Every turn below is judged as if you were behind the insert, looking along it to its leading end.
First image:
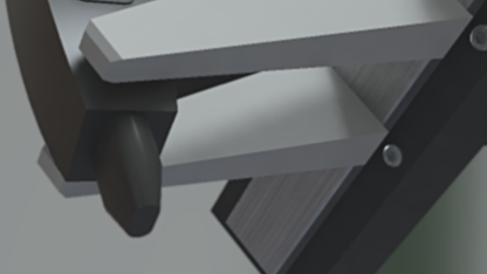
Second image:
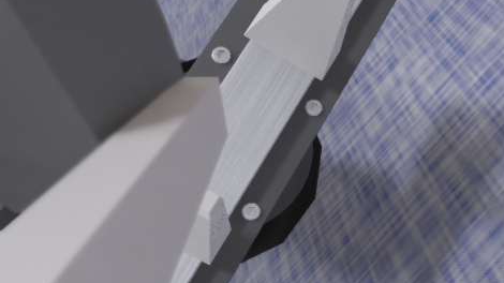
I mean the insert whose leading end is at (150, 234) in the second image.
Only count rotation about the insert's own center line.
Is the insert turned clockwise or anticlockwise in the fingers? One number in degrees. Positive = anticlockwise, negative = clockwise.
-6

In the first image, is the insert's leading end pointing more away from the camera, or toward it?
toward
